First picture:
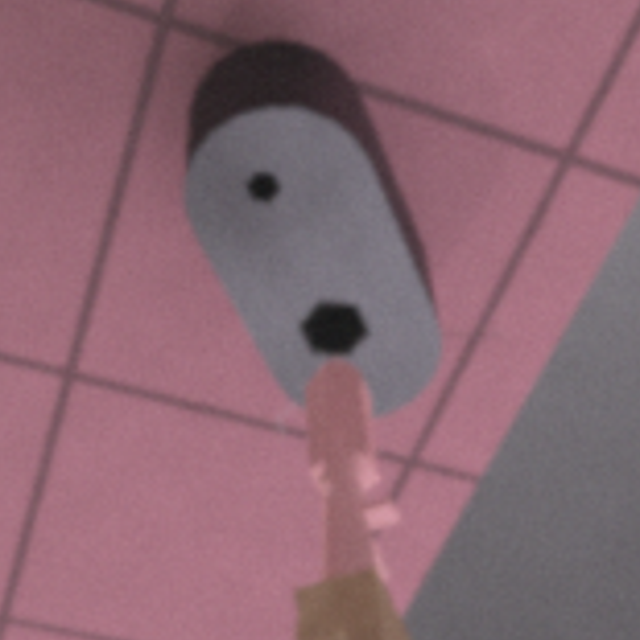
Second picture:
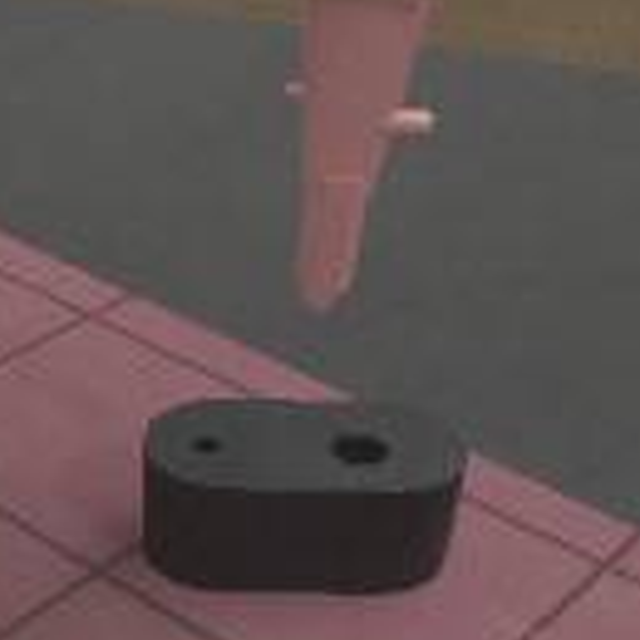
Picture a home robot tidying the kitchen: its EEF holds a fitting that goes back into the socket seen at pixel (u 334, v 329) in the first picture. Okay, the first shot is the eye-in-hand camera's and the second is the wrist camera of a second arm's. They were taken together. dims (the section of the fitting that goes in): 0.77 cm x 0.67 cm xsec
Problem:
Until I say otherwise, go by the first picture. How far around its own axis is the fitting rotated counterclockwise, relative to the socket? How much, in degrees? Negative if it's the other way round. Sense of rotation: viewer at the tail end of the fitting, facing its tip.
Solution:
-4

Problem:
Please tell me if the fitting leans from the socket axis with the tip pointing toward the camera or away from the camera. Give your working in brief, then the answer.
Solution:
If it were straight, the fitting would be seen about 36° from end-on
It's seen about 38° from end-on
Its tail end leans 38 - 36 = 2° away from the camera, so its tip points toward the camera
Answer: toward

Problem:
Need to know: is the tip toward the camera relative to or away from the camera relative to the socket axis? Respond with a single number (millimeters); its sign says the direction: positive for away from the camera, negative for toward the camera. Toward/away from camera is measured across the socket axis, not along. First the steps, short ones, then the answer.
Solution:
The first picture: tip at [335, 370], socket at [334, 329]
The second picture: tip at [318, 306], socket at [359, 448]
Let g be the gap along the axis, d the offset away from the first picture's camera, and s the offset to the right in the first picture
s ≈ -0.3 mm
In the first picture it looks 4.7 mm out along the axis: 0.56 g + 0.83 d = 4.7
In the second picture it looks 18.0 mm out along the axis: 0.84 g - 0.06 d + 0.54 s = 18.0
Solving: g = 21.0 mm, d = -8.5 mm
Answer: -8.5
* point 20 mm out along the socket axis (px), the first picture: [342, 422]
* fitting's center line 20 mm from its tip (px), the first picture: [345, 485]
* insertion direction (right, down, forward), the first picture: [-0.06, -0.73, 0.68]
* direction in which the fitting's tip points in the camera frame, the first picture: [-0.06, -0.75, 0.66]
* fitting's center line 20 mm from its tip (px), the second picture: [342, 157]
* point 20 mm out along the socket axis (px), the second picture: [379, 322]
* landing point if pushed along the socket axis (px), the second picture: [302, 438]
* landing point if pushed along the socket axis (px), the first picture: [327, 274]
